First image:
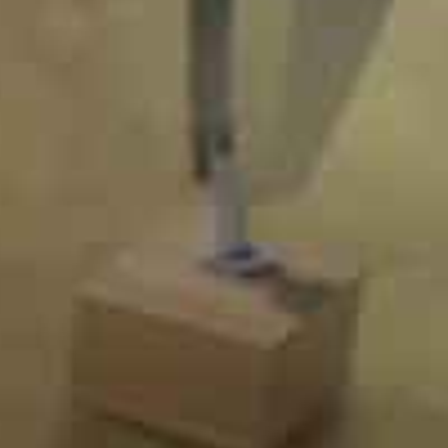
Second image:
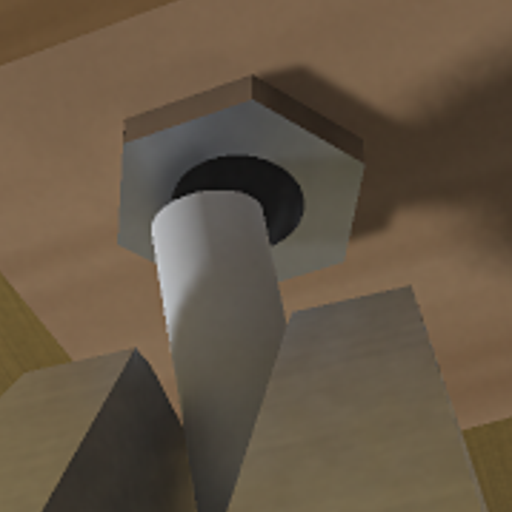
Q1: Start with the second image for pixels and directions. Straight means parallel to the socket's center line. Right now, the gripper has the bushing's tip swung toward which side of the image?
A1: Left
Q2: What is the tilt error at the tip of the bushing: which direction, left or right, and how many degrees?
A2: Left, 10.2°
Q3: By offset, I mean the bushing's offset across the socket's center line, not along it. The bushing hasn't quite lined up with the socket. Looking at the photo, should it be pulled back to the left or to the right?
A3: It should be pulled back to the right.
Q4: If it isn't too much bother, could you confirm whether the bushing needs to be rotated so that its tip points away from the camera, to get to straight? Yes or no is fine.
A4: Yes
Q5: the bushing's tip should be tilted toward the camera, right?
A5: no
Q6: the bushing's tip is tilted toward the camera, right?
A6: yes
